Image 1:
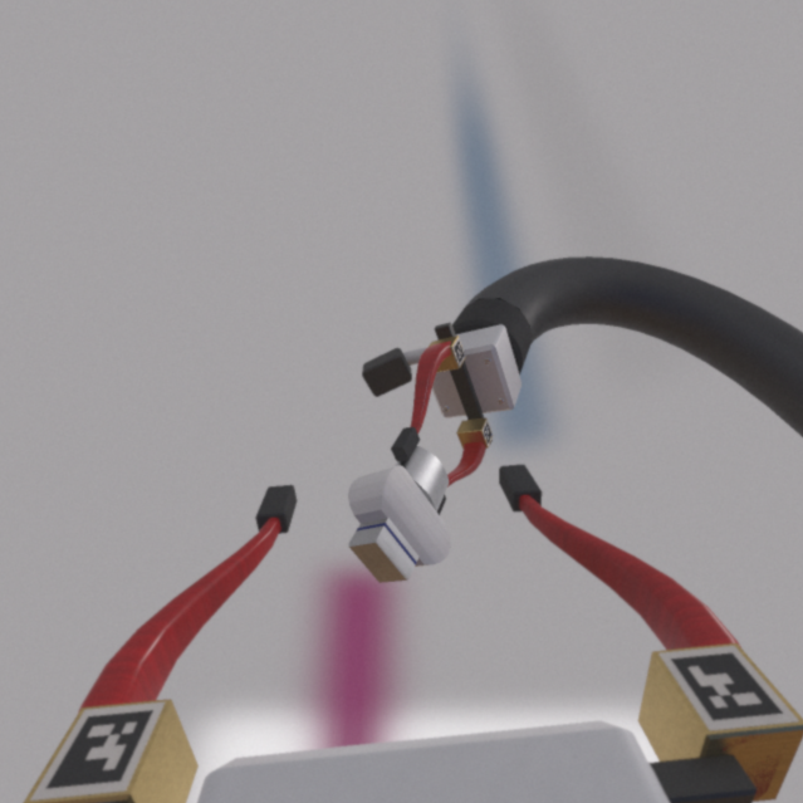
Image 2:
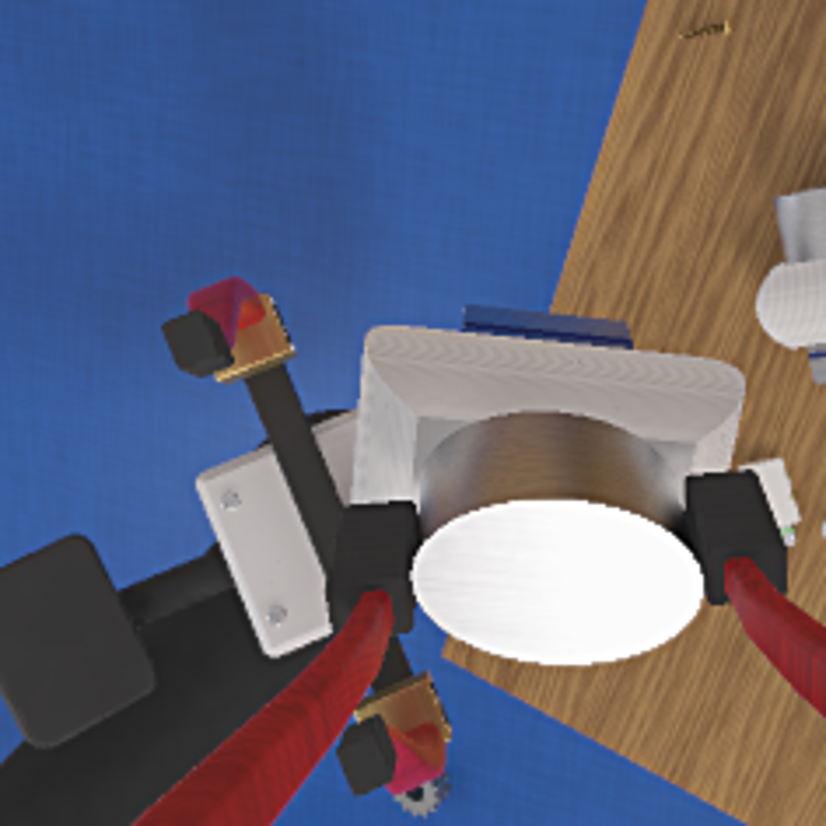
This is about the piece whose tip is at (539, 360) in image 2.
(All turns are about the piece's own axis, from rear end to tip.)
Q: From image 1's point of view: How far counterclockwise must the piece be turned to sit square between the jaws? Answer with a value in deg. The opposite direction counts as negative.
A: -12
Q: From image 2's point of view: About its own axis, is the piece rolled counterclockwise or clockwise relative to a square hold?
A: Clockwise
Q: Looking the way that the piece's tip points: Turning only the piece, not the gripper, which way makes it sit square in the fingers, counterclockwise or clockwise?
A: Counterclockwise
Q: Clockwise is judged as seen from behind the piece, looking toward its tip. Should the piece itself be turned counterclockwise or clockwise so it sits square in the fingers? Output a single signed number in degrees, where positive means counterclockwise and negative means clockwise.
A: 12
